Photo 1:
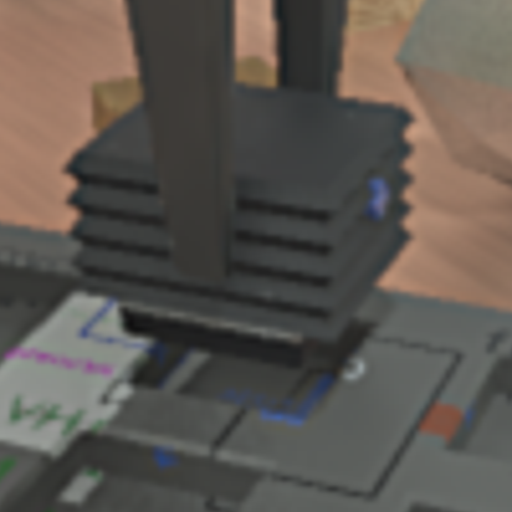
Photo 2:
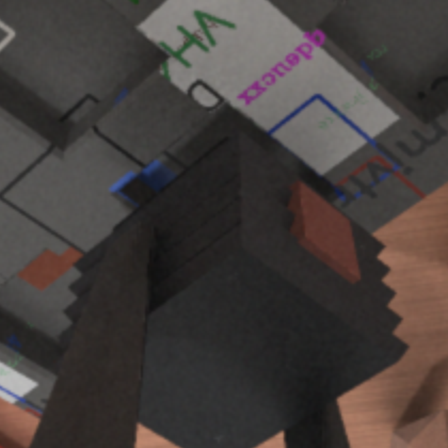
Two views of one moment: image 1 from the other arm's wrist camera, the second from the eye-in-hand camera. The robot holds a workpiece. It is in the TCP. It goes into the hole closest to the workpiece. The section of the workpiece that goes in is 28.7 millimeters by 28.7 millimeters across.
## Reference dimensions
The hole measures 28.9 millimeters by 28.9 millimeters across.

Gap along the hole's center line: 7.1 mm
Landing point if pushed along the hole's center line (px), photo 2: x=227, y=194
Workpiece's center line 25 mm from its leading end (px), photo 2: x=228, y=341
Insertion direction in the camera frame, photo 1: [0.03, 0.85, 0.53]
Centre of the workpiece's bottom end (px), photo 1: x=248, y=309
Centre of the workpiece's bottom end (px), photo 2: x=227, y=221
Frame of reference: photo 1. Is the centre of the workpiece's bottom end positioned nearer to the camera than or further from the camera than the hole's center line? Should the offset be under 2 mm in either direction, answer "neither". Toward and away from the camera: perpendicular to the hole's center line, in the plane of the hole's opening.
neither
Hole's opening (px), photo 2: x=227, y=194
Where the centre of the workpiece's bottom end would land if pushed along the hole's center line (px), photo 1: x=249, y=350
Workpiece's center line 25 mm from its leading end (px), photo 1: x=244, y=157
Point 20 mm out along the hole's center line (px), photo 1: x=246, y=233
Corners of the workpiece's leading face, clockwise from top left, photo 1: x=203, y=257, x=364, y=285, x=299, y=369, x=127, y=335
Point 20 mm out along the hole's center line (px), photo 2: x=227, y=278
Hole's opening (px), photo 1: x=249, y=350
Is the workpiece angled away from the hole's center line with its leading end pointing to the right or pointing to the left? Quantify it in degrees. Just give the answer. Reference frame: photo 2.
0.0 deg
